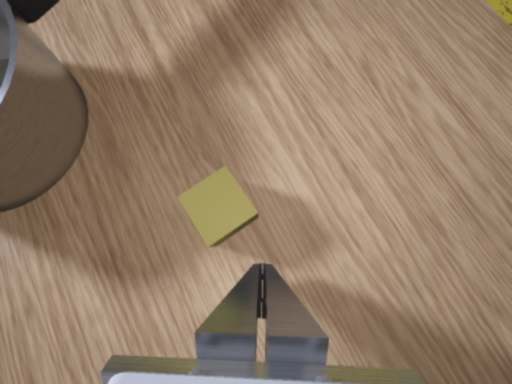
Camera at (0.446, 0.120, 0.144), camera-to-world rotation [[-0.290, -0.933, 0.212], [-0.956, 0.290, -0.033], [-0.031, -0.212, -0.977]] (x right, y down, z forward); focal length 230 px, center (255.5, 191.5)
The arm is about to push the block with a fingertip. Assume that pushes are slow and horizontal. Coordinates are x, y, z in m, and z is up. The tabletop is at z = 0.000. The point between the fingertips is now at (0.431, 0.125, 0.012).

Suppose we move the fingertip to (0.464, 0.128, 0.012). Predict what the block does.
It slides, and turns counterclockwise by about 15° (seen from above).
